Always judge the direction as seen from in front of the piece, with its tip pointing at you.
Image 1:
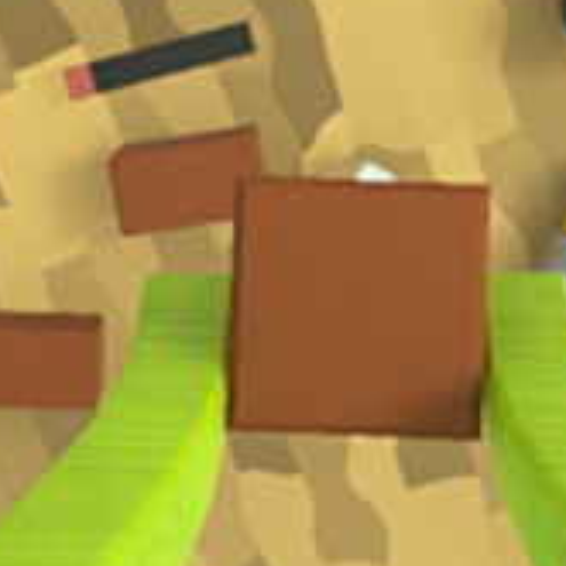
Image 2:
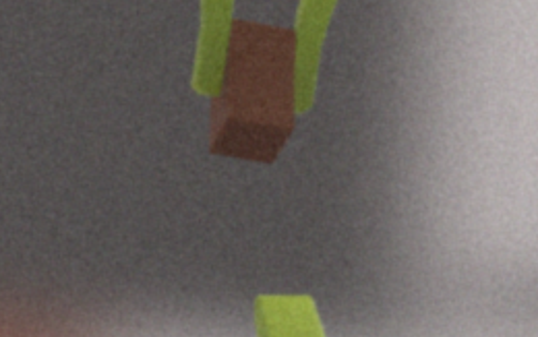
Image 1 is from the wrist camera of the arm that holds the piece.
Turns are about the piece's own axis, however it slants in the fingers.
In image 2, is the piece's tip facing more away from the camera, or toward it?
Toward
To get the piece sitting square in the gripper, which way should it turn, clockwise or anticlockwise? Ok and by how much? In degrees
Clockwise, 3°
